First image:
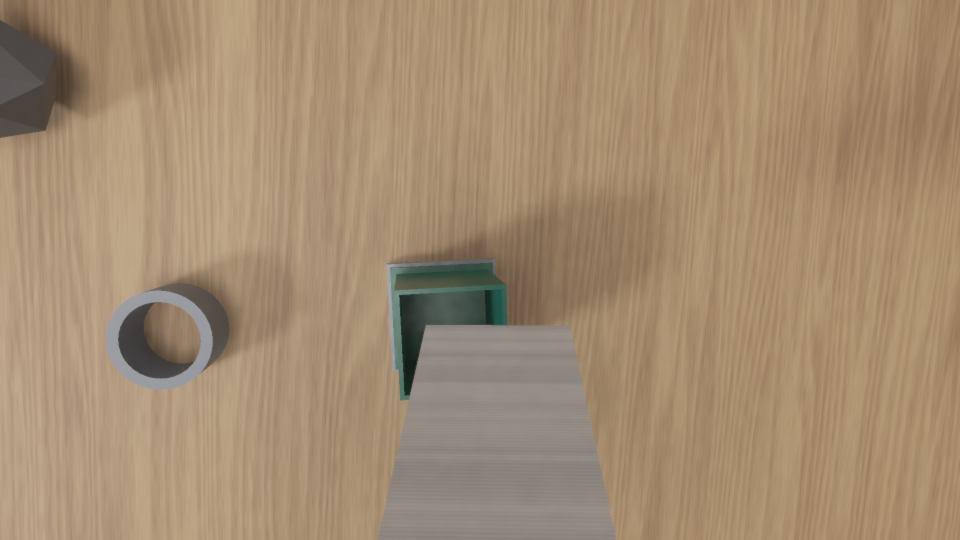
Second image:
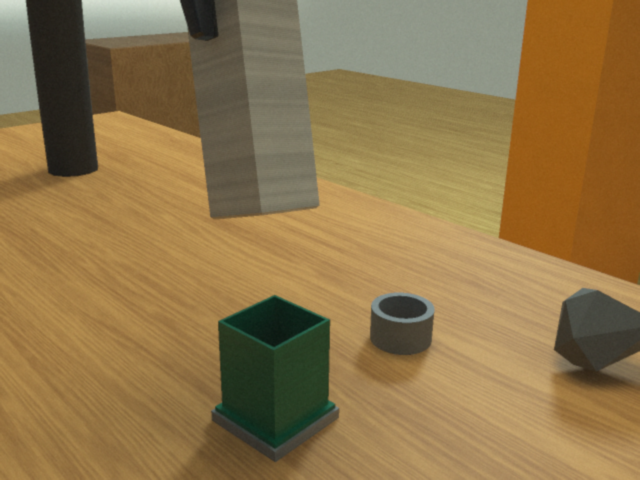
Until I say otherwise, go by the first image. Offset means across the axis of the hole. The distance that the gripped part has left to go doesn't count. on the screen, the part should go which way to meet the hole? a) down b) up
a
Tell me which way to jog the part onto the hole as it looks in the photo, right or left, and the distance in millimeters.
Left, 5.3 millimeters
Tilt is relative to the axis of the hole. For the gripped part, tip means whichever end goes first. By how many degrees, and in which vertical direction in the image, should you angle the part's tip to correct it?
18° down
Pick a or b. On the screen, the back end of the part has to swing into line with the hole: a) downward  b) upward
b
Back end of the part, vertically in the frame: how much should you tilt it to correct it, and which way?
18°, up
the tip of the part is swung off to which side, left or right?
right
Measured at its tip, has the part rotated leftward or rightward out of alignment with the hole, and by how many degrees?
Rightward, 8°
